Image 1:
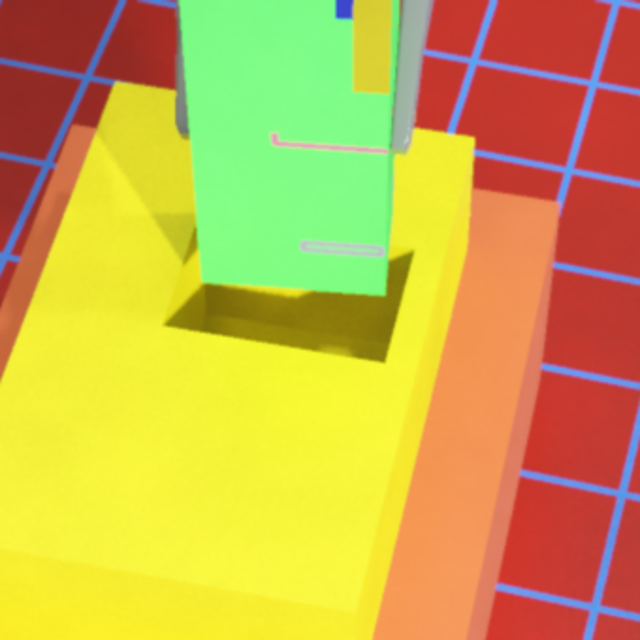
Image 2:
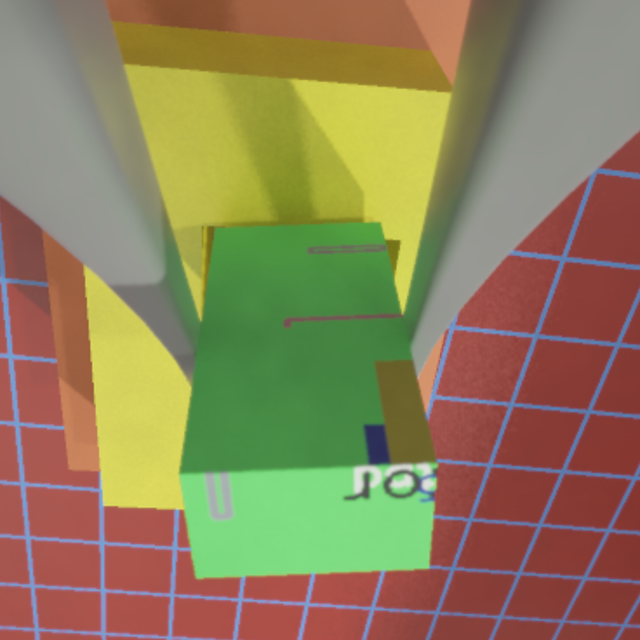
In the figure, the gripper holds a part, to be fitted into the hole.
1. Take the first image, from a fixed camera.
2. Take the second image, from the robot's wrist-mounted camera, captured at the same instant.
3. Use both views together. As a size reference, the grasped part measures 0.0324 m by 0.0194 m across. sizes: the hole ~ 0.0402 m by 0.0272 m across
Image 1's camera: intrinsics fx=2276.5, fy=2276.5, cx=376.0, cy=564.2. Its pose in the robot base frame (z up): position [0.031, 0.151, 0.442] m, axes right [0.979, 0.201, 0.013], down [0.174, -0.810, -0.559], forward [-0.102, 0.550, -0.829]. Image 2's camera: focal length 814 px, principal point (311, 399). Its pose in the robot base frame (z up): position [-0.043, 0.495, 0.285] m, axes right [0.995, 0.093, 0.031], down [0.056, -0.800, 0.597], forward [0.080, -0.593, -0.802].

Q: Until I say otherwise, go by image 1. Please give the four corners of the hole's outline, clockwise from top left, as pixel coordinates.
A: (199, 213), (415, 249), (385, 363), (161, 326)

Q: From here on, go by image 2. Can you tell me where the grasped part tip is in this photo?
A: (299, 269)

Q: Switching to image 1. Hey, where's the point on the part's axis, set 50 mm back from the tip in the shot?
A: (293, 37)

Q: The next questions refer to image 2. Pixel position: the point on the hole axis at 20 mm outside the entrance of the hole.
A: (298, 343)

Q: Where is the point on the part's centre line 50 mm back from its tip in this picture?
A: (306, 421)

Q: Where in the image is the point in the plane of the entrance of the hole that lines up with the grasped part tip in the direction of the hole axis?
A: (299, 262)

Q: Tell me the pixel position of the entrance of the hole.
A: (297, 292)

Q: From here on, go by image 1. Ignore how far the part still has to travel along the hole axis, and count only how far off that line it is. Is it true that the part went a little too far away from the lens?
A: Yes

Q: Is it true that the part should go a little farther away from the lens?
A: No

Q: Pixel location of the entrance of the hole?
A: (290, 287)

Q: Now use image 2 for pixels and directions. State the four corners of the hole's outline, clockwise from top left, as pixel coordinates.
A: (201, 225), (401, 240), (382, 352), (200, 340)

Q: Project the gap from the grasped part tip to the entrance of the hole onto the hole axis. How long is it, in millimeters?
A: 2.8 mm

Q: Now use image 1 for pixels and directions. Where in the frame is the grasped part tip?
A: (298, 247)

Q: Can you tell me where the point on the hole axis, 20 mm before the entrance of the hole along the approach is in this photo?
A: (288, 209)

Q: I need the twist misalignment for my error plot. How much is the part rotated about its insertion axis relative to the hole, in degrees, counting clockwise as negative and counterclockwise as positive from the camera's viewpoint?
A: 7°

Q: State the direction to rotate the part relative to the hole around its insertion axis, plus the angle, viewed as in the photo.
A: clockwise, 7°

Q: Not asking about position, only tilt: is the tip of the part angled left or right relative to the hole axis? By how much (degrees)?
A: 0 degrees

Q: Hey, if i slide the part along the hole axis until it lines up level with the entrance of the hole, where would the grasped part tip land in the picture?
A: (298, 258)

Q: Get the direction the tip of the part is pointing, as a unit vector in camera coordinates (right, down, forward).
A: [-0.01, 0.56, 0.83]
